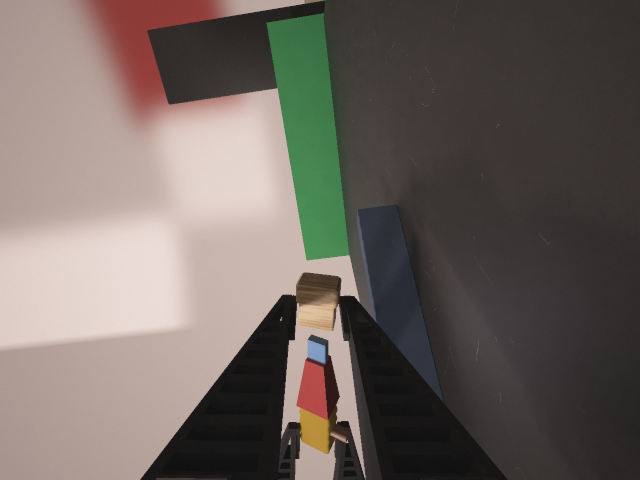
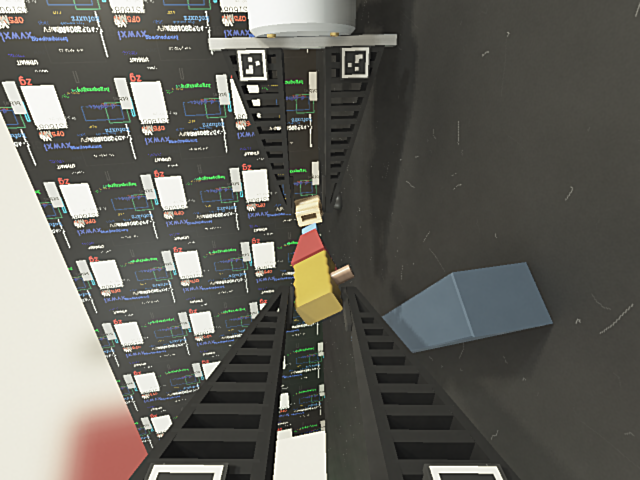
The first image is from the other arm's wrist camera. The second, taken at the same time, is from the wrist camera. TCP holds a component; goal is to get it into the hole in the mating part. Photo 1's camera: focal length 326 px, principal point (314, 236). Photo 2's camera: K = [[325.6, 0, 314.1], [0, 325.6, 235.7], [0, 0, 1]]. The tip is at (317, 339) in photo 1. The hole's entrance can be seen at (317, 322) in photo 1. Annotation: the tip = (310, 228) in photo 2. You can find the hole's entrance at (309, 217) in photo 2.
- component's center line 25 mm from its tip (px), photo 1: (318, 374)
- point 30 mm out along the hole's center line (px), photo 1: (316, 368)
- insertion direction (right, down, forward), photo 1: [0.03, -0.92, -0.39]
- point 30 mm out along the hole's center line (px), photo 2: (309, 236)
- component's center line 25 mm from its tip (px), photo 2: (312, 247)
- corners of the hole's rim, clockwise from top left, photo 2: (300, 215), (315, 212), (317, 218), (302, 222)
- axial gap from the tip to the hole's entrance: 13 mm
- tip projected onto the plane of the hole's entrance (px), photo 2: (310, 220)
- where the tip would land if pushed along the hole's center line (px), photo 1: (318, 319)
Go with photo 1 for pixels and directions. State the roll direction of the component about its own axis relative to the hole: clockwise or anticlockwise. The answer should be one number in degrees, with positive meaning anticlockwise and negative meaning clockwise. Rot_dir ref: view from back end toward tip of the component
16
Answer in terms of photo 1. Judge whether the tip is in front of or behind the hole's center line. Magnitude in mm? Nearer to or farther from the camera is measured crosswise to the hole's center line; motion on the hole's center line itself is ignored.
behind, 2 mm
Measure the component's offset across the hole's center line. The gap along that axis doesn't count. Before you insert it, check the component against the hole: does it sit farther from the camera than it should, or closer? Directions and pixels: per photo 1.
Farther
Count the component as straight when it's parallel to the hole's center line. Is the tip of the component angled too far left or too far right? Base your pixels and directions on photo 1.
Too far left
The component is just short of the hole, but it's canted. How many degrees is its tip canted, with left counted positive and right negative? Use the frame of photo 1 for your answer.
+2°
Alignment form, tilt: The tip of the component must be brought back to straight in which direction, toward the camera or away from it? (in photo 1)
The tip must be brought back 2° away from the camera.
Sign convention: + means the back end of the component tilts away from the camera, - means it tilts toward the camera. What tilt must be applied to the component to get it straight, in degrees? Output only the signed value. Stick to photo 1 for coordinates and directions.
-2
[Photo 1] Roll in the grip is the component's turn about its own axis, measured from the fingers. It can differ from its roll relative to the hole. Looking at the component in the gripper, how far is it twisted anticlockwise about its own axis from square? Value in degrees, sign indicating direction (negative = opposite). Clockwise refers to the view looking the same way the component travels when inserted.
30
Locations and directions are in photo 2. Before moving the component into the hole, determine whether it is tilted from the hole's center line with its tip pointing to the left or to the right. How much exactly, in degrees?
left, 2°
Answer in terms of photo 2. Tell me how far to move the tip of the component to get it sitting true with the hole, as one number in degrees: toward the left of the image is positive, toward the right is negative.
-2°
